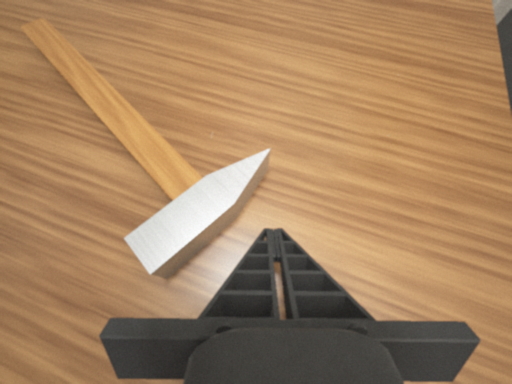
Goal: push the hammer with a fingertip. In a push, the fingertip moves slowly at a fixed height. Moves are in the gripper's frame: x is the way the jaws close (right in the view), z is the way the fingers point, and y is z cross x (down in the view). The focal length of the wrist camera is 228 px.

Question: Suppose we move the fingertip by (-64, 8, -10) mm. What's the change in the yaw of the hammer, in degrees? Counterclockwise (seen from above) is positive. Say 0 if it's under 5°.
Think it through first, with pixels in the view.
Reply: The push goes from (273, 231) to (146, 255).
In the view, it goes mostly left.
The center of mass is at (183, 192).
The push's line passes below the center of mass.
Pushing left, below the center of mass, turns it clockwise.
Answer: -14
